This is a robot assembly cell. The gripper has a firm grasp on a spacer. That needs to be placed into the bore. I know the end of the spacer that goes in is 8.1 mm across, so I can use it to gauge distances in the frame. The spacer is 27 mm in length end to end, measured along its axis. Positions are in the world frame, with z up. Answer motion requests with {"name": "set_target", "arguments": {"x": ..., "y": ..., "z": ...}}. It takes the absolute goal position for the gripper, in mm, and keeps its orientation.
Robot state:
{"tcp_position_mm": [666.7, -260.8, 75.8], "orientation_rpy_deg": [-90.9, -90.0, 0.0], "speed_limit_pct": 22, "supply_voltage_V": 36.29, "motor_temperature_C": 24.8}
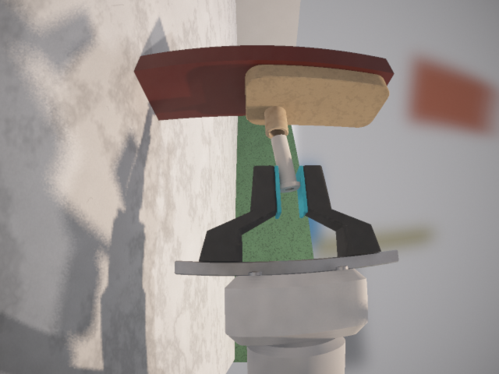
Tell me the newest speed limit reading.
22%

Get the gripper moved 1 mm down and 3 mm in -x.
{"name": "set_target", "arguments": {"x": 663.7, "y": -260.8, "z": 74.8}}
